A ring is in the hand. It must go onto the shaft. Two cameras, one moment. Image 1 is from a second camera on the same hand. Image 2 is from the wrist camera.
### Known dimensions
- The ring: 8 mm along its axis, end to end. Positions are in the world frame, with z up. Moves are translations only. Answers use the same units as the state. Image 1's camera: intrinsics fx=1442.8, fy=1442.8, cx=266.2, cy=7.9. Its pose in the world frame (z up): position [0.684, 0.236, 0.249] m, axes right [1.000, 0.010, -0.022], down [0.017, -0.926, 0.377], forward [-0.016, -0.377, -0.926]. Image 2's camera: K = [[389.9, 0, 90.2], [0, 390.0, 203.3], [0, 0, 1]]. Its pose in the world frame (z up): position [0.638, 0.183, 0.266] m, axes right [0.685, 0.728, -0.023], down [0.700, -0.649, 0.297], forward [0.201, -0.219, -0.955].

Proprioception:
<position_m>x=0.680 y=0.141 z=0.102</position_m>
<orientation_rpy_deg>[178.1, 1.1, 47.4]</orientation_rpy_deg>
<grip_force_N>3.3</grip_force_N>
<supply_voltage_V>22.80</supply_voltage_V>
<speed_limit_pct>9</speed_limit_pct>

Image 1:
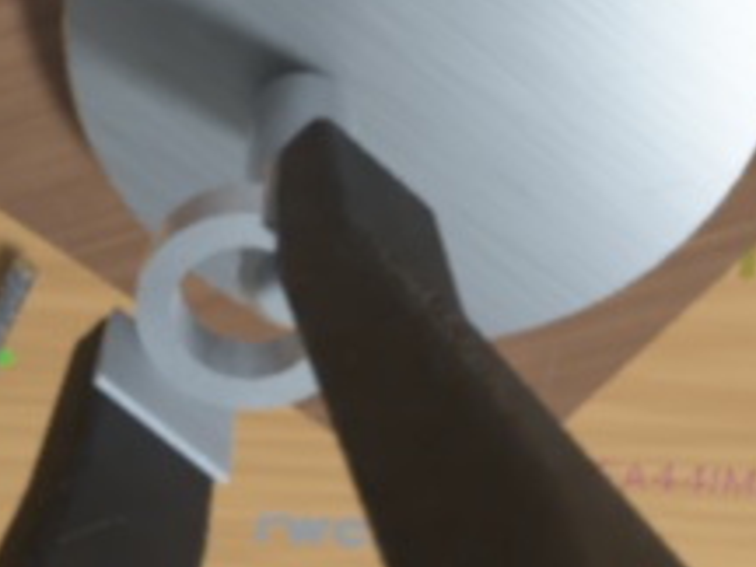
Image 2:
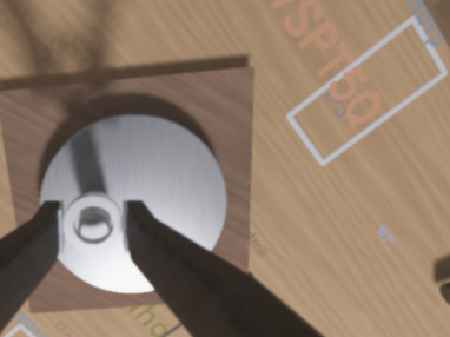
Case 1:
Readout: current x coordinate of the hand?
0.680 m
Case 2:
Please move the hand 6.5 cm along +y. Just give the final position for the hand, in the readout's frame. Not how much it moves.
x=0.680 y=0.206 z=0.102
